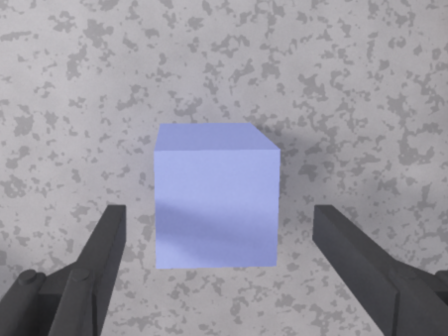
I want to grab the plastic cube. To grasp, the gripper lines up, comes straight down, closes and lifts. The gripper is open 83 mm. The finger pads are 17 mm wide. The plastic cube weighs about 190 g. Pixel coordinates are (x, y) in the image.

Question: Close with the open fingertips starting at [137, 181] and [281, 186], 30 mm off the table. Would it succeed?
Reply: Yes.
